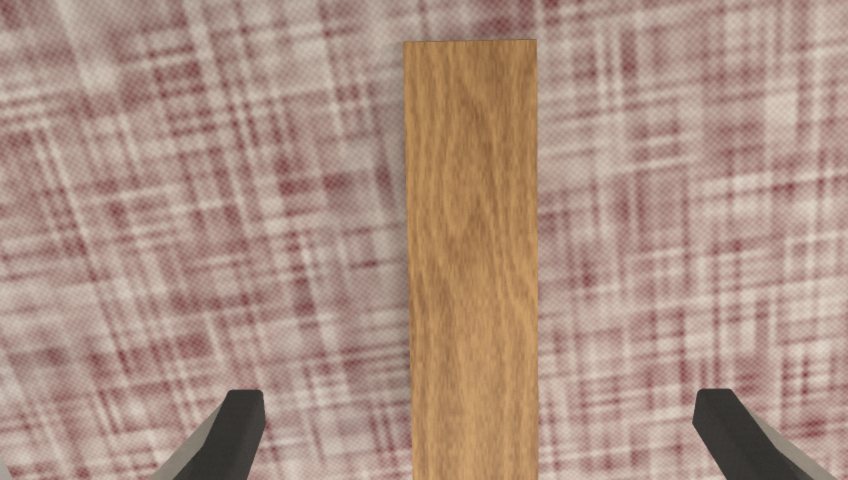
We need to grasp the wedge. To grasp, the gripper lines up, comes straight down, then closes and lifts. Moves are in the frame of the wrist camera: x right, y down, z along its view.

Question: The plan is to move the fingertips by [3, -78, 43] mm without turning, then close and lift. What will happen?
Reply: The fingers miss it, and close on air.

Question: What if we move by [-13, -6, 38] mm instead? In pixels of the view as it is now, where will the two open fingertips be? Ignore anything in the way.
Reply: [245, 338] and [565, 338]
